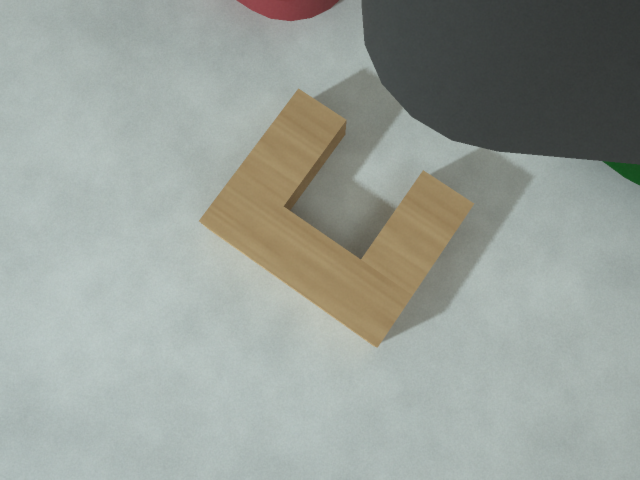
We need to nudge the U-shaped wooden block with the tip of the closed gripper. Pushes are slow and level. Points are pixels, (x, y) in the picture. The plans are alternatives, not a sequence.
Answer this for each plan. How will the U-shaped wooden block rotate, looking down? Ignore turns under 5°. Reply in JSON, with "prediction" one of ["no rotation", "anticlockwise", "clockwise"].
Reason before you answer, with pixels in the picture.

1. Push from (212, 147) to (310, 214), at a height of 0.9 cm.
Center of mass: (329, 226)
Looking along the push, its line passes 0.1 cm right of the center of mass.
That leaves almost no lever to turn it.
Answer: {"prediction": "no rotation"}

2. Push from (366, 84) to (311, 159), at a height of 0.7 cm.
Center of mass: (329, 226)
Looking along the push, its line passes 2.5 cm right of the center of mass.
Pushing on the right turns it counterclockwise.
Answer: {"prediction": "anticlockwise"}

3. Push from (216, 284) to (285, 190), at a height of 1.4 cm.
Center of mass: (329, 226)
Looking along the push, its line passes 2.5 cm left of the center of mass.
Pushing on the left turns it clockwise.
Answer: {"prediction": "clockwise"}

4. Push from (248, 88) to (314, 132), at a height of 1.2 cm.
Center of mass: (329, 226)
Looking along the push, its line passes 3.1 cm left of the center of mass.
Pushing on the left turns it clockwise.
Answer: {"prediction": "clockwise"}

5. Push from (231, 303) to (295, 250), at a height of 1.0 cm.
Center of mass: (329, 226)
Looking along the push, its line passes 0.1 cm left of the center of mass.
That leaves almost no lever to turn it.
Answer: {"prediction": "no rotation"}

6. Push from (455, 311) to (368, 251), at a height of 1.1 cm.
Center of mass: (329, 226)
The line of the push goes through the center of mass.
That leaves almost no lever to turn it.
Answer: {"prediction": "no rotation"}

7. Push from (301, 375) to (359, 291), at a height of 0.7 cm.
Center of mass: (329, 226)
Looking along the push, its line passes 2.8 cm right of the center of mass.
Pushing on the right turns it counterclockwise.
Answer: {"prediction": "anticlockwise"}

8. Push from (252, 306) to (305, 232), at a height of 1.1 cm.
Center of mass: (329, 226)
Looking along the push, its line passes 0.7 cm left of the center of mass.
Pushing on the left turns it clockwise.
Answer: {"prediction": "clockwise"}
